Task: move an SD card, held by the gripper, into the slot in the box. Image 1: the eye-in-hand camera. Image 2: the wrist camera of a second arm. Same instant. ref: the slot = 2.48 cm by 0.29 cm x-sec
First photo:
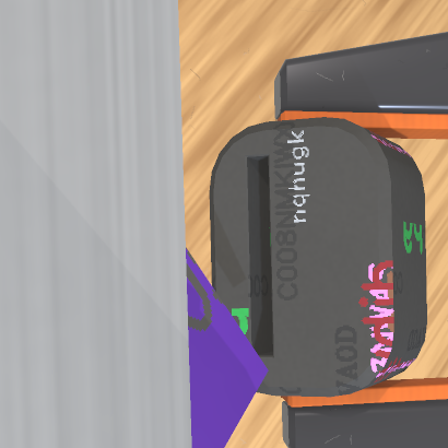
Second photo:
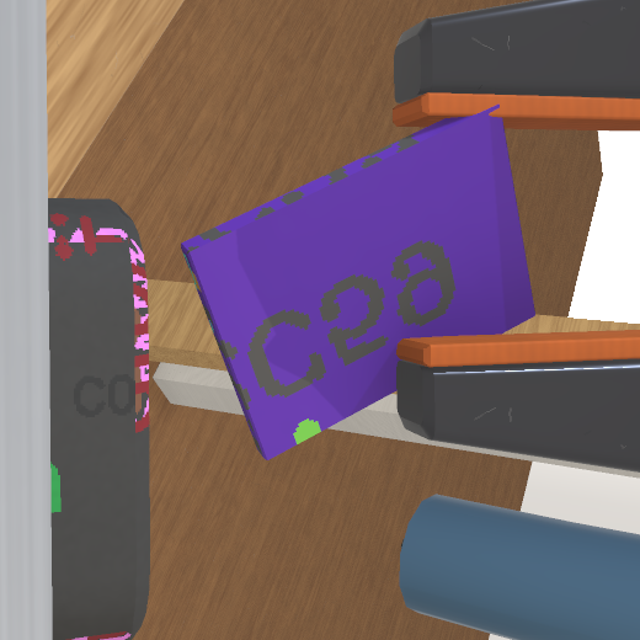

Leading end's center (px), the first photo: [205, 288]
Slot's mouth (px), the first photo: [259, 256]
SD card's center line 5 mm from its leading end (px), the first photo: [189, 308]
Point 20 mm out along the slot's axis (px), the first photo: [175, 252]
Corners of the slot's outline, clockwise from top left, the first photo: [246, 156], [267, 155], [272, 355], [251, 355]
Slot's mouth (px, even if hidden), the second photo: [105, 410]
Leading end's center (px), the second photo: [224, 359]
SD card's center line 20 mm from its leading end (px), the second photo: [410, 264]
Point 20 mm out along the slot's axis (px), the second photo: [321, 398]
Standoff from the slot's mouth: 0.0112 m
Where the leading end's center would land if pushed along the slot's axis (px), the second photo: [101, 364]
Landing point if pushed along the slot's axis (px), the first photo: [249, 287]
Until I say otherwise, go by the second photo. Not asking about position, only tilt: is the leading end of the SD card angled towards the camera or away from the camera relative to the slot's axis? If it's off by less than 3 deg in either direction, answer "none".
Away
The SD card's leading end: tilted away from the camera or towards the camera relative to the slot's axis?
Away
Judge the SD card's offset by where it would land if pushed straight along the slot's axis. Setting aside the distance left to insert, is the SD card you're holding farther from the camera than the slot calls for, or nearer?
Farther
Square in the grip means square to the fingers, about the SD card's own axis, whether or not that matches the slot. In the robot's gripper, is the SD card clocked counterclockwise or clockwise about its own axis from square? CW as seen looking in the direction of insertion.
Counterclockwise
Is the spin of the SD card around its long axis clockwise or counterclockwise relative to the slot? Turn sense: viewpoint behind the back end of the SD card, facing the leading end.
Counterclockwise
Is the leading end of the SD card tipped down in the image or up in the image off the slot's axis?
Down
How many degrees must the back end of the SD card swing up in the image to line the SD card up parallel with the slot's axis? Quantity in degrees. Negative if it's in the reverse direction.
-24
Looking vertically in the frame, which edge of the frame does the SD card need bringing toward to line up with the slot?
The bottom edge
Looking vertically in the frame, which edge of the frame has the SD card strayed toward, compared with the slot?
The top edge
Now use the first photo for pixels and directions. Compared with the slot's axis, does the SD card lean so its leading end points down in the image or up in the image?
Up
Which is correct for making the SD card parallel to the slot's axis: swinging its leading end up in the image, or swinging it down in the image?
Down
